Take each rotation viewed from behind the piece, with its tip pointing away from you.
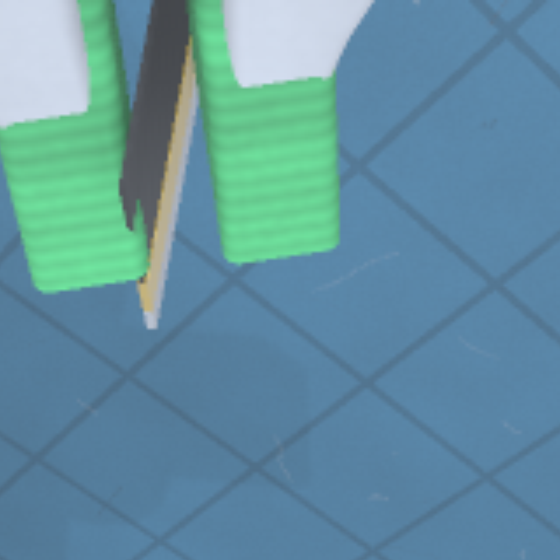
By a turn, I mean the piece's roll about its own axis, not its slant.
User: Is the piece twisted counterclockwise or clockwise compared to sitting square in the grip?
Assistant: Clockwise
